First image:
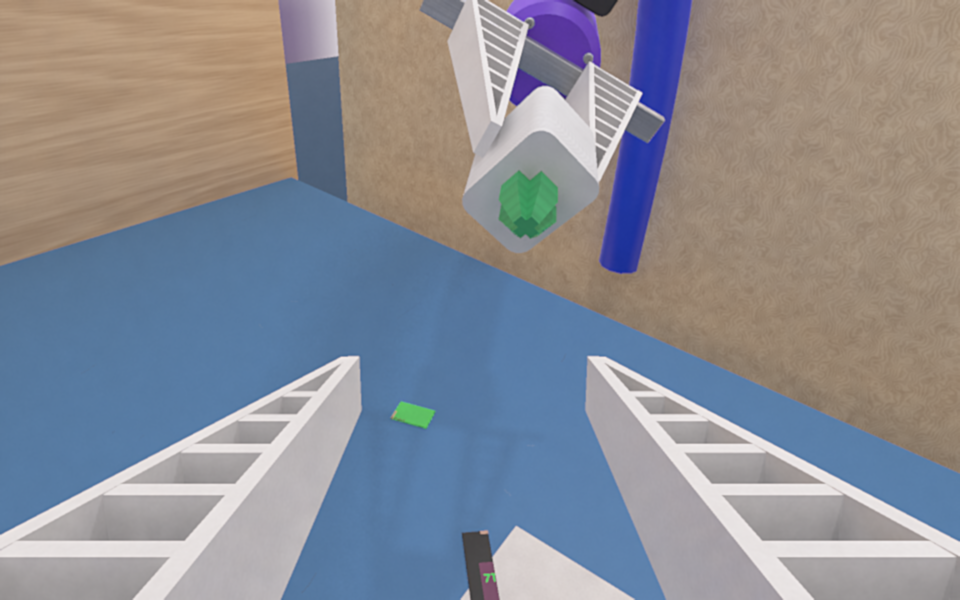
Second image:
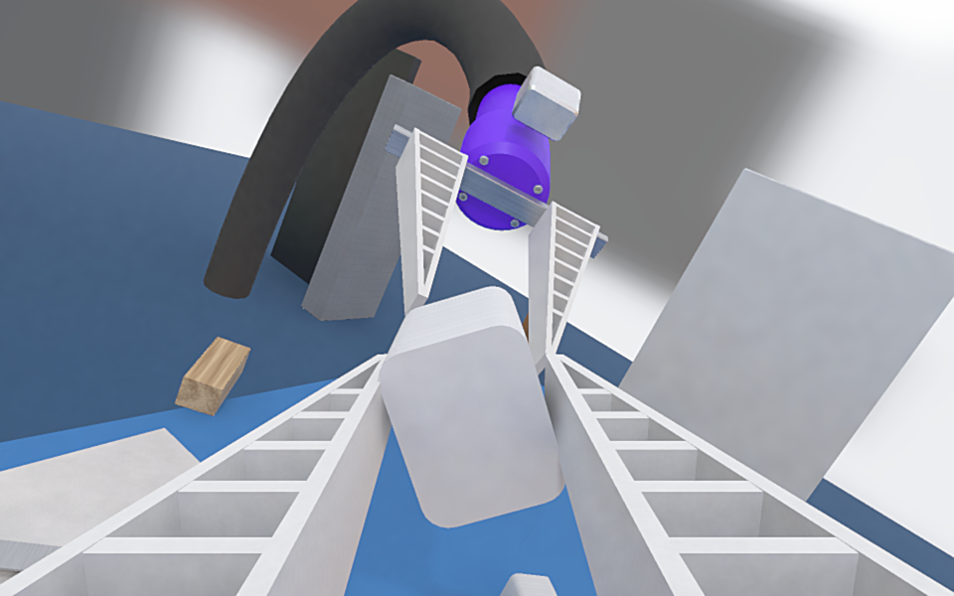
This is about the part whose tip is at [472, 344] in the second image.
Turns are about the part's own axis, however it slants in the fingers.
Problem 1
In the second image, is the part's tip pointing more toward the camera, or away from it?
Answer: Away
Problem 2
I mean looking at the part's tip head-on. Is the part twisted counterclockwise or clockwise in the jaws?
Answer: Clockwise
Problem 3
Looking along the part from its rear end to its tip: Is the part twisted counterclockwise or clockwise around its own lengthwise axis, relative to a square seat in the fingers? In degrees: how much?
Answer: Counterclockwise, 17°
